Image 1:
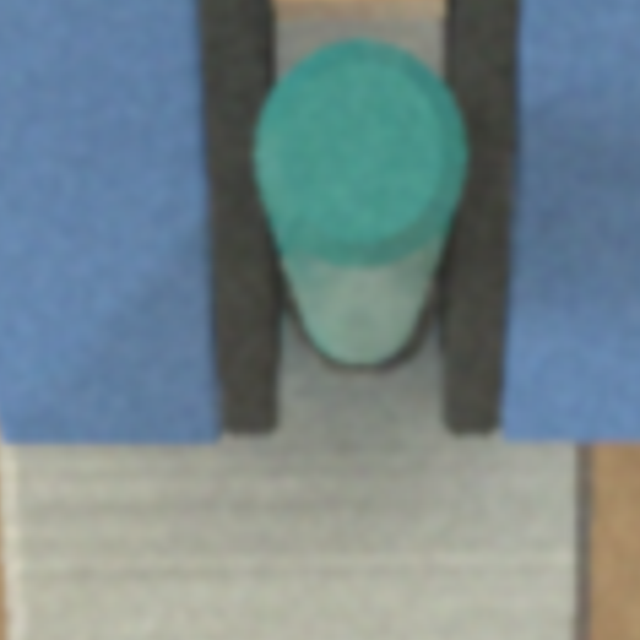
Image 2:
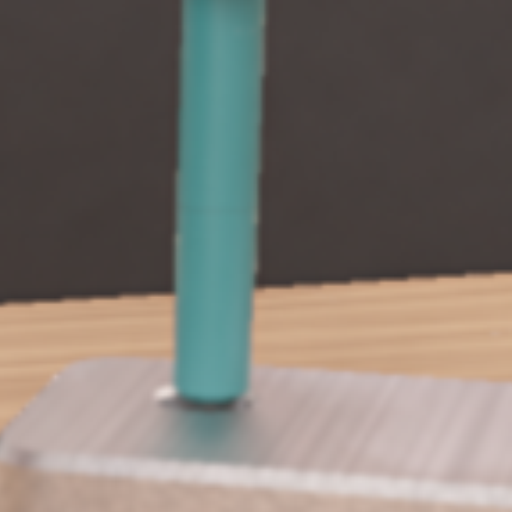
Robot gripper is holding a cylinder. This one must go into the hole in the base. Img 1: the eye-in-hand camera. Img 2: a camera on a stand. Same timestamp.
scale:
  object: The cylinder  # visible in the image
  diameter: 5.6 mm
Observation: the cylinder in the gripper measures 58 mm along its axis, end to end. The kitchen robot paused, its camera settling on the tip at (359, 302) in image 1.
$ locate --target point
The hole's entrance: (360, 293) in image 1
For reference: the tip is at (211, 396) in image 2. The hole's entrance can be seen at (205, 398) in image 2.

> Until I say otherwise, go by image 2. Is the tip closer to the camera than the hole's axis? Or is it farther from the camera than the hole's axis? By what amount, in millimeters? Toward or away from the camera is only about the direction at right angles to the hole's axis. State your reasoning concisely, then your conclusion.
Tip at (211, 396), hole at (205, 398)
Gap along the axis ≈ 0.2 mm
Pushed straight in, it lands at (211, 398)
Its miss has a component of 0.5 px closer to the camera
Scale that way ≈ 3.5 px/mm
Offset = 0.5 / 3.5 = 0.1 mm
=> 0.1 mm closer
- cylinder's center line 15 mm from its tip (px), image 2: (217, 188)
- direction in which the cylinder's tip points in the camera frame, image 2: [0.01, 0.95, 0.32]
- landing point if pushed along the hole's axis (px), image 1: (359, 302)

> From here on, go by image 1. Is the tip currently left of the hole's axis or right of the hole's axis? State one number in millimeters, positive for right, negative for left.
-0.1

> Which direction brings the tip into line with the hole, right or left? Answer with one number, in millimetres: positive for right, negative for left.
+0.1
